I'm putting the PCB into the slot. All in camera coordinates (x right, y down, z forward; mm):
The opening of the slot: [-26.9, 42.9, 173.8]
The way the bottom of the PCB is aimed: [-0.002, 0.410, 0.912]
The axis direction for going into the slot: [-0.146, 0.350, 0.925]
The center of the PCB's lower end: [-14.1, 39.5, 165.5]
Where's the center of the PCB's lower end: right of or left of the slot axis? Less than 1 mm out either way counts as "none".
right

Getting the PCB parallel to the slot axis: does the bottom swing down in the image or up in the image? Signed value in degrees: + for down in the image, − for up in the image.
-3

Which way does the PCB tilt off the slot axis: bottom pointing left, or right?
right
